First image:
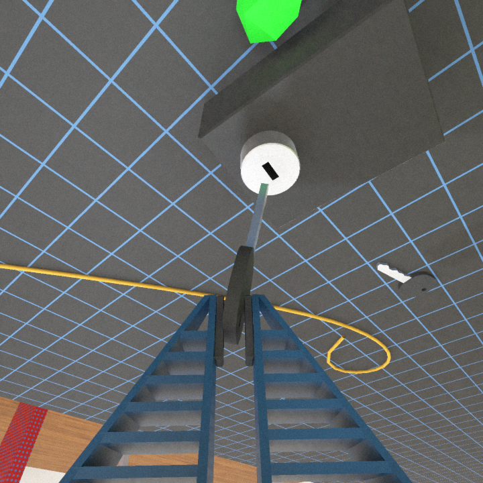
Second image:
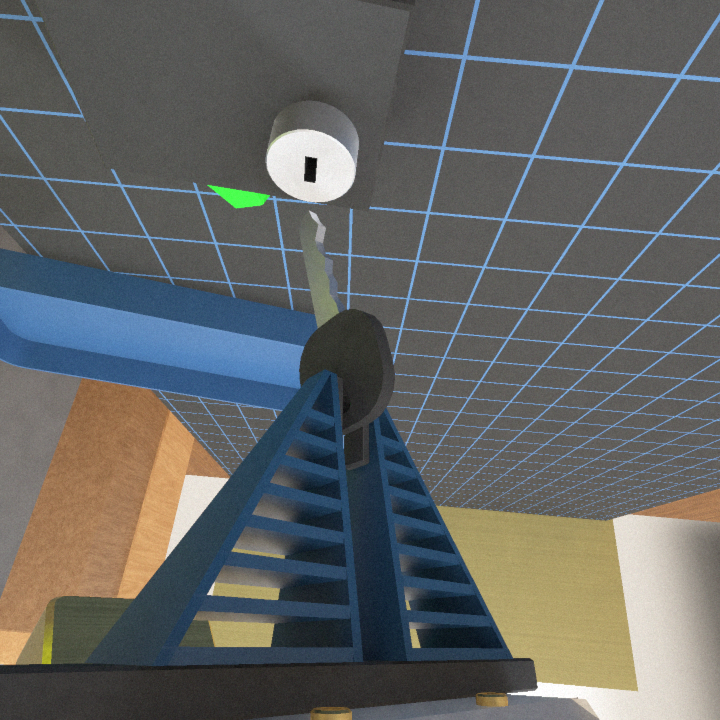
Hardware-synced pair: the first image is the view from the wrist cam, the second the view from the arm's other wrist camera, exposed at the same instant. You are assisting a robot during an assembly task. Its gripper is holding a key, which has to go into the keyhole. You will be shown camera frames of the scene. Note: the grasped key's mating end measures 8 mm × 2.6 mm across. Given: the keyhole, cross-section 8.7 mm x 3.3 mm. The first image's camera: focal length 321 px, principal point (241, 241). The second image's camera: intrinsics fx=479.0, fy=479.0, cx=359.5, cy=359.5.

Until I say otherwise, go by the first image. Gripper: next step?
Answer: Swing the key's rear end 14° to the right and 8° toward the viewer, pivoting on its tip. Twist it 35° anticlockwise, as seen from its rear end. Shift the key 2.8 mm to the right and 2.1 mm away from the viewer. Then push it straight in.
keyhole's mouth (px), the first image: (270, 171)
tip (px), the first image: (265, 185)
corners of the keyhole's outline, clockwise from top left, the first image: (261, 165), (268, 161), (279, 176), (272, 180)
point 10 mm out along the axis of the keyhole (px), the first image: (272, 184)
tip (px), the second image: (309, 215)
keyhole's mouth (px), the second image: (310, 169)
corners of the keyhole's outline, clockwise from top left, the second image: (305, 155), (317, 158), (315, 183), (303, 181)
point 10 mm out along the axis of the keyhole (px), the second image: (305, 197)
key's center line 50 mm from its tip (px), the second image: (346, 387)
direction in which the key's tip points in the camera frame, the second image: [-0.20, -0.89, 0.41]
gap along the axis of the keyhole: 13.0 mm
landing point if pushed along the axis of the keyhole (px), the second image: (315, 179)
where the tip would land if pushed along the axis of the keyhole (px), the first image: (263, 167)
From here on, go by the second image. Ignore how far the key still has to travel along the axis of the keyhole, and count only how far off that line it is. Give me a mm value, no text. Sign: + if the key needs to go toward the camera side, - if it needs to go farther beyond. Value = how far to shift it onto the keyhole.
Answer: 2.9
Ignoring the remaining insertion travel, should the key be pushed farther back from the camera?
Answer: No.
